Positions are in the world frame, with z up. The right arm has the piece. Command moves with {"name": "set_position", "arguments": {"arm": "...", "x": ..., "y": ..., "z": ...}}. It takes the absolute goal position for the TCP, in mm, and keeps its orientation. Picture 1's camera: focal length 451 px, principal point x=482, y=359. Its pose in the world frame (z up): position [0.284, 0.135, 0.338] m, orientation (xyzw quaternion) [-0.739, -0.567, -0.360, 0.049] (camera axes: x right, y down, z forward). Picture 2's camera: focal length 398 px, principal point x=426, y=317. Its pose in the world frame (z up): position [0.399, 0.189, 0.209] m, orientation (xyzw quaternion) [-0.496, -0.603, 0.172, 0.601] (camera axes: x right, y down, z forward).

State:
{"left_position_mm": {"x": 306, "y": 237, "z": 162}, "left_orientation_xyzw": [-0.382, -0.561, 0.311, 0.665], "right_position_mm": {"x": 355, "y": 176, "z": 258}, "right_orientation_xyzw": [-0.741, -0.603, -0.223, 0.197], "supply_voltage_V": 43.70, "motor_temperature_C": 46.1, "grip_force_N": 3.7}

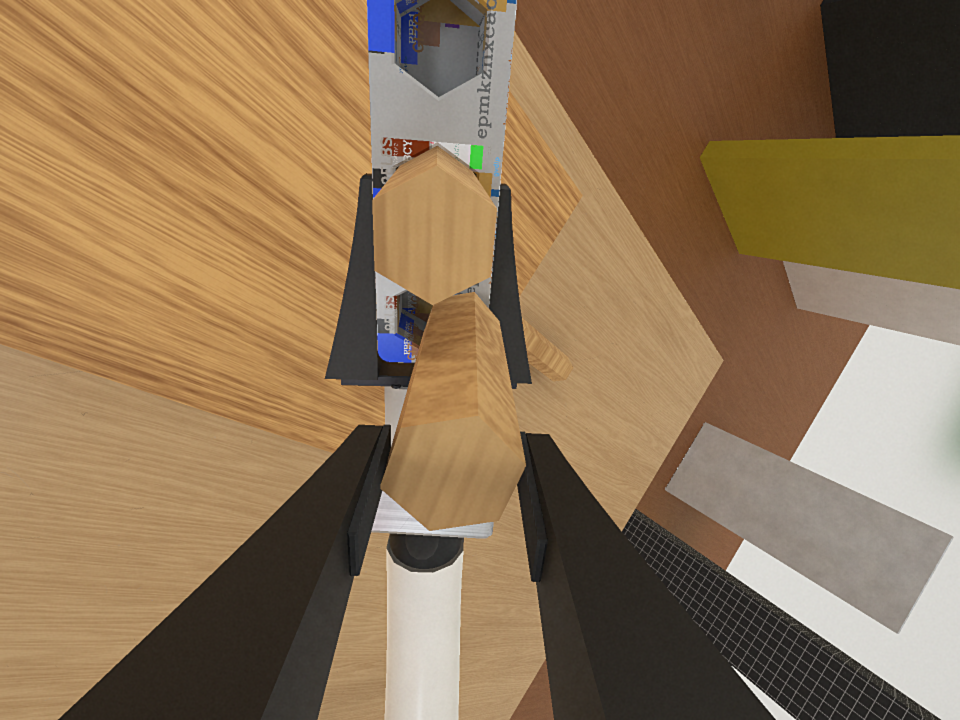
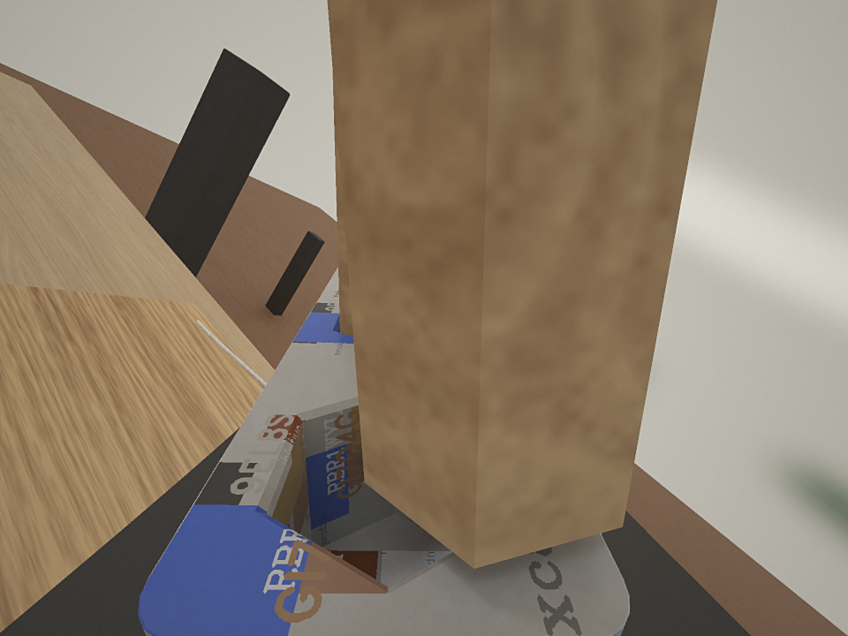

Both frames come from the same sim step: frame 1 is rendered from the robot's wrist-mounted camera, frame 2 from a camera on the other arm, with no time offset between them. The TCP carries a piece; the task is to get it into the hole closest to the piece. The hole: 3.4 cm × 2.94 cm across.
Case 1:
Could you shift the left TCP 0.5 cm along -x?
{"name": "set_position", "arguments": {"arm": "left", "x": 301, "y": 237, "z": 162}}

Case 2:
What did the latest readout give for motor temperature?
46.1 C

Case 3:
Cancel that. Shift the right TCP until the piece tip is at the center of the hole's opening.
{"name": "set_position", "arguments": {"arm": "right", "x": 350, "y": 168, "z": 249}}
